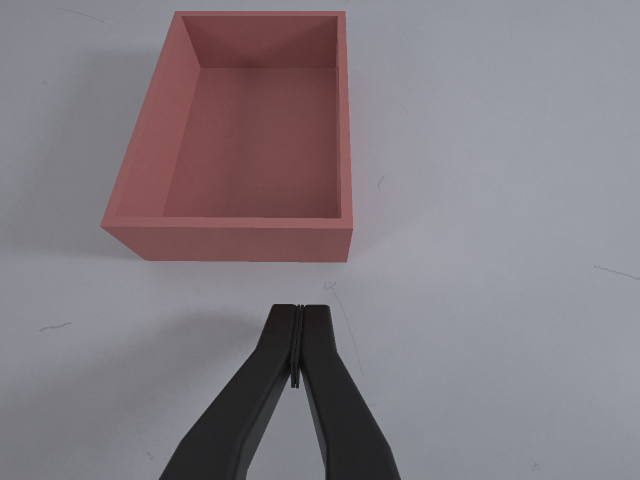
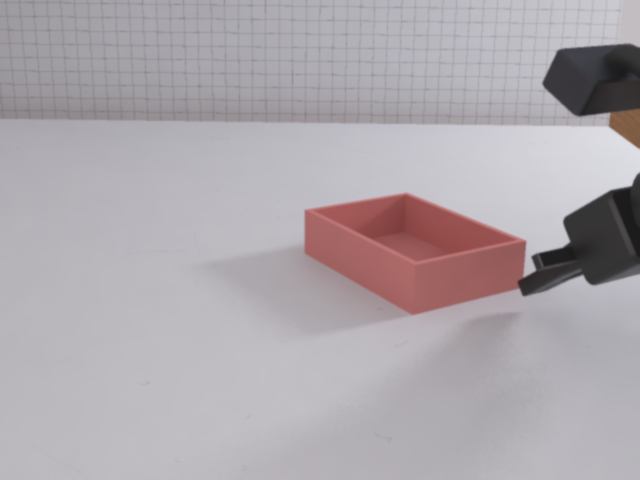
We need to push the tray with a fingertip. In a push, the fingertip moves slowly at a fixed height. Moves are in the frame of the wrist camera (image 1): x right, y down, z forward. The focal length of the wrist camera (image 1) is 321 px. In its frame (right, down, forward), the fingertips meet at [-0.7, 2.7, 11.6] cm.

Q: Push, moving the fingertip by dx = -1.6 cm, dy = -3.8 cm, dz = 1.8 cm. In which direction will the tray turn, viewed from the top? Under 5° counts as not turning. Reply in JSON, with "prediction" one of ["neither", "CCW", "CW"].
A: {"prediction": "neither"}

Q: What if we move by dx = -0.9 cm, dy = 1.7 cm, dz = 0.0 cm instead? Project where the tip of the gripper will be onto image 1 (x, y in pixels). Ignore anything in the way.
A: [275, 364]

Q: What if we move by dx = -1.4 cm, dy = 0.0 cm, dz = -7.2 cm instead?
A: [165, 439]
